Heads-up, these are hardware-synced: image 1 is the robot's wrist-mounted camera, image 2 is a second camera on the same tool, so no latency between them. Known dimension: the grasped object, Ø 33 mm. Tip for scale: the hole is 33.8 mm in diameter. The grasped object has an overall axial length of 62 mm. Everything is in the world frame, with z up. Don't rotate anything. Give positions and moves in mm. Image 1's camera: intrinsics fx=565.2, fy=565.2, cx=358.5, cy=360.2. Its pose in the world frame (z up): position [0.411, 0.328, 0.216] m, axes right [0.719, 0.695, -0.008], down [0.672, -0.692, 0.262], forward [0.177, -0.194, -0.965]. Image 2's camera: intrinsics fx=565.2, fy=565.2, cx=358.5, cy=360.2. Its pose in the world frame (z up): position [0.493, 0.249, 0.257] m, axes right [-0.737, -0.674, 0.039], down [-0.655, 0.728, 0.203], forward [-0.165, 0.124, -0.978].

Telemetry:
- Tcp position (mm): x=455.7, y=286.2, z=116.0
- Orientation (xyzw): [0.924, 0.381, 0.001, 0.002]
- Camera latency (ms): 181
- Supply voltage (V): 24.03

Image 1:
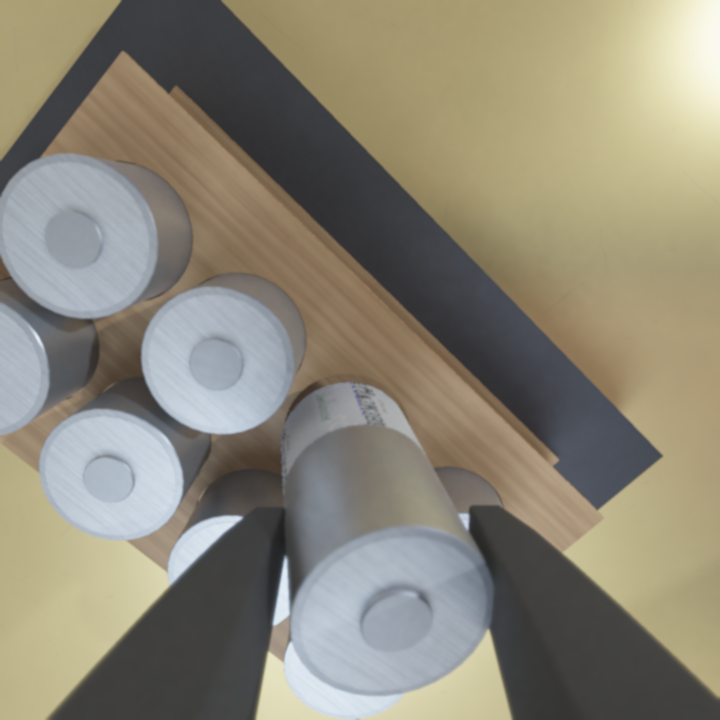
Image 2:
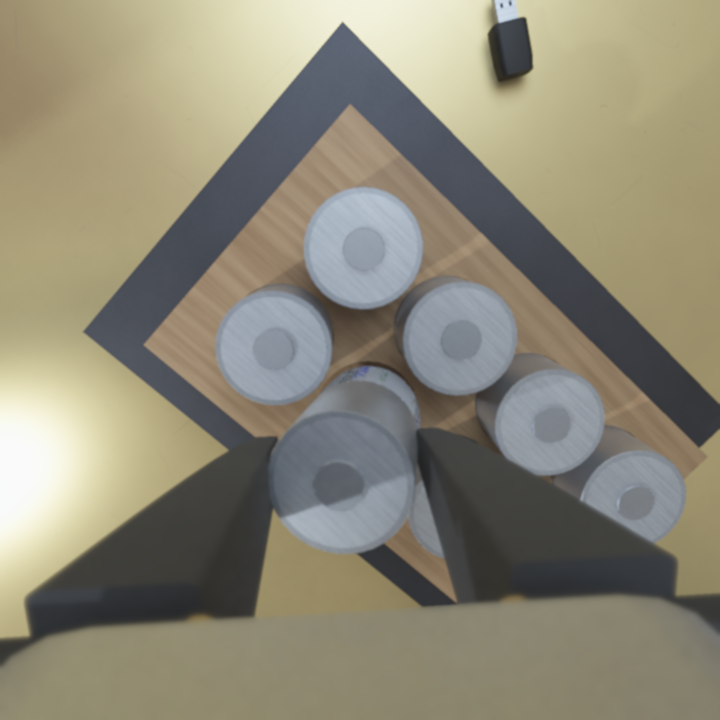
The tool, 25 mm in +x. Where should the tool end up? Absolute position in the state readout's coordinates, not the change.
x=480.7, y=286.2, z=116.0
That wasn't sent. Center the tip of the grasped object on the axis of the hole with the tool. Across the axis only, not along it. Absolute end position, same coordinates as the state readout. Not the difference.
x=456.1, y=286.2, z=116.0
